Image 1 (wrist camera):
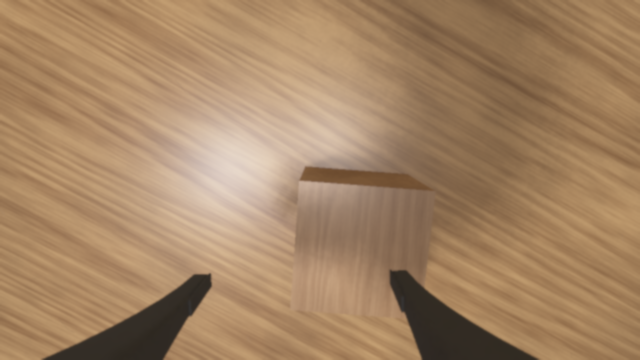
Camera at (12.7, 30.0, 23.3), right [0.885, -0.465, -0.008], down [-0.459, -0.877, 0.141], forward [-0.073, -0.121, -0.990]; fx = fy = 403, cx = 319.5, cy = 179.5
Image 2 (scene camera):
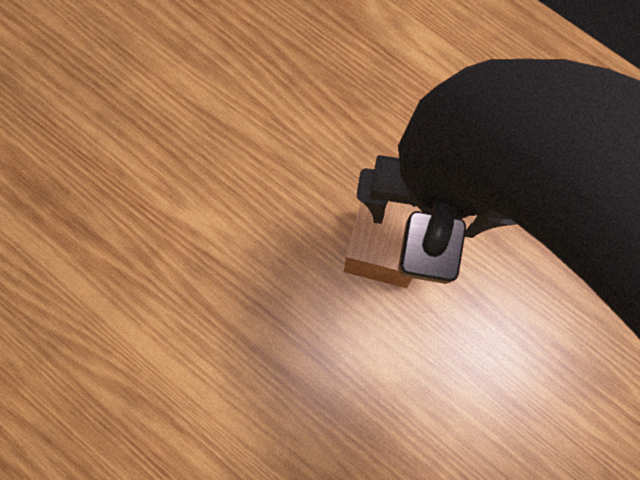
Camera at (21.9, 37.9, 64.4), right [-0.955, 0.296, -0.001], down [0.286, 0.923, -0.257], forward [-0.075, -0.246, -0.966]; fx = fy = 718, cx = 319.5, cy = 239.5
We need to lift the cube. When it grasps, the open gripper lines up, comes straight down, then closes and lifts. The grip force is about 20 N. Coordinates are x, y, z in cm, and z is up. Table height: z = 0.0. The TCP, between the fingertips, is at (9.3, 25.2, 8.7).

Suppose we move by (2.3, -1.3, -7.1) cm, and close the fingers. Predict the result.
It's held firmly, and lifts cleanly.

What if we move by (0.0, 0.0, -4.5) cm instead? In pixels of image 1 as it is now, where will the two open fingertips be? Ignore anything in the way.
(236, 244) and (374, 241)

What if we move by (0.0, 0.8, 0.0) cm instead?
(200, 261) and (379, 257)

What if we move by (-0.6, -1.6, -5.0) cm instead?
(244, 274) and (376, 272)

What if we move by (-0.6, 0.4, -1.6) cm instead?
(204, 261) and (365, 258)

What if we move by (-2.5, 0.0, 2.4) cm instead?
(125, 341) and (332, 338)

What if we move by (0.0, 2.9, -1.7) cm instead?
(188, 203) and (351, 200)

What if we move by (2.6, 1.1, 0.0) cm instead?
(258, 224) and (440, 220)

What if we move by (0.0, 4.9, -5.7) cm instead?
(194, 153) and (327, 150)
